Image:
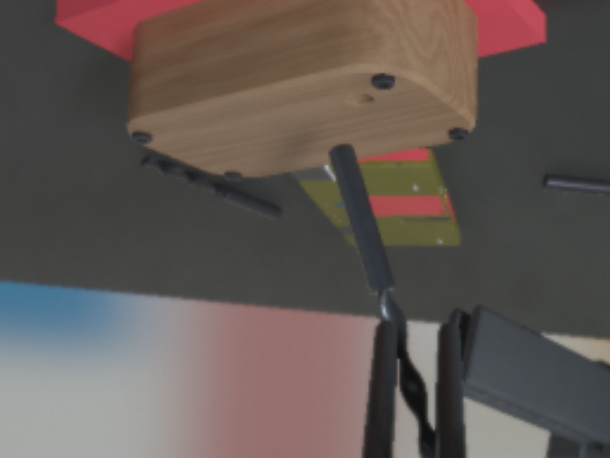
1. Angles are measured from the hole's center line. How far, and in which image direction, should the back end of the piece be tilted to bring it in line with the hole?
18° to the left
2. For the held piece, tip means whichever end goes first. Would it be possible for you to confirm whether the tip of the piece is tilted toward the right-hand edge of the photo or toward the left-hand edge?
It is tilted toward the left-hand edge.
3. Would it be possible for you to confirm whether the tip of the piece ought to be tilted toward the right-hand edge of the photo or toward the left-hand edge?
It ought to be tilted toward the right-hand edge.
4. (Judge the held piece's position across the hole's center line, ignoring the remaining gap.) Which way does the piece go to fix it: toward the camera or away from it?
Toward the camera, 5 mm.
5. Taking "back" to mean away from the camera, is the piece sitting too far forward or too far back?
too far back
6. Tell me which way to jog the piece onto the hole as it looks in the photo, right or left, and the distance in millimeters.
Right, 3 millimeters
